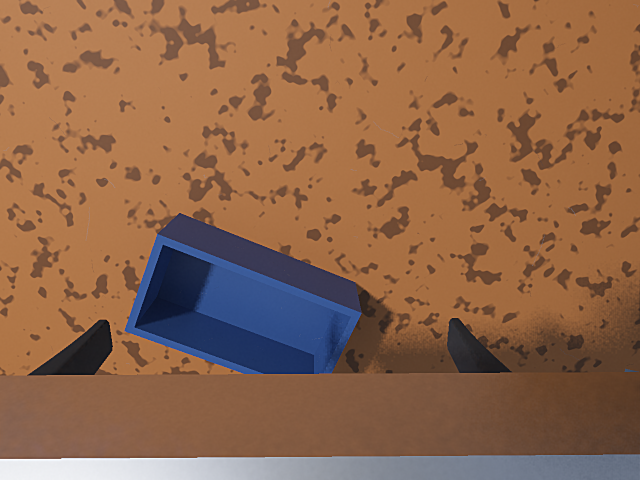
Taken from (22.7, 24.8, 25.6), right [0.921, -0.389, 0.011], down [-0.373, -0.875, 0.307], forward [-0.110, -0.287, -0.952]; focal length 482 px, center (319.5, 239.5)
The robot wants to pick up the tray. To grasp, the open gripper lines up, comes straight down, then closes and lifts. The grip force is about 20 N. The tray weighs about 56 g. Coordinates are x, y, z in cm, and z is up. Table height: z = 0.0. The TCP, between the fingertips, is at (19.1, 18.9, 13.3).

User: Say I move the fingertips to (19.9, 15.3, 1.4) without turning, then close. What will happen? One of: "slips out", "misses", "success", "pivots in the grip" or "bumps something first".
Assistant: success

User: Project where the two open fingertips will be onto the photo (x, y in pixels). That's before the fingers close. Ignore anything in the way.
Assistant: (246, 275) and (425, 275)

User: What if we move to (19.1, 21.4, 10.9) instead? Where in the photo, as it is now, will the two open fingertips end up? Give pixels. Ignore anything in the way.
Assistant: (100, 233) and (404, 232)

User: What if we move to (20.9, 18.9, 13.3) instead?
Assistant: (165, 312) and (506, 310)

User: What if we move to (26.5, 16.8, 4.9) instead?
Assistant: (352, 222) and (568, 222)

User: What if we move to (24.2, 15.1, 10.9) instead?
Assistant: (322, 341) and (602, 339)
